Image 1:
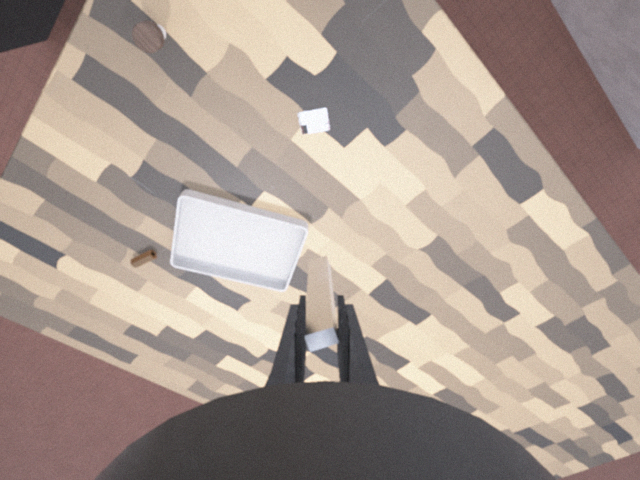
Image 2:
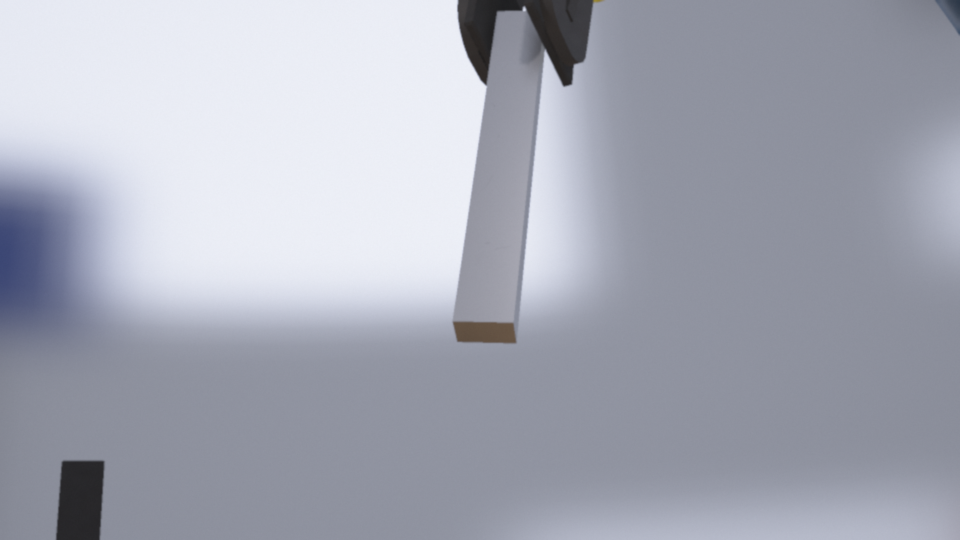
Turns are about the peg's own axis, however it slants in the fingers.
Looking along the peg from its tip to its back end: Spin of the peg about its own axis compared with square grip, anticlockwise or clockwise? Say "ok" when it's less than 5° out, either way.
clockwise

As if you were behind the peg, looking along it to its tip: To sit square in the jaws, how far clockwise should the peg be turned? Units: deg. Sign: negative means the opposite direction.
18
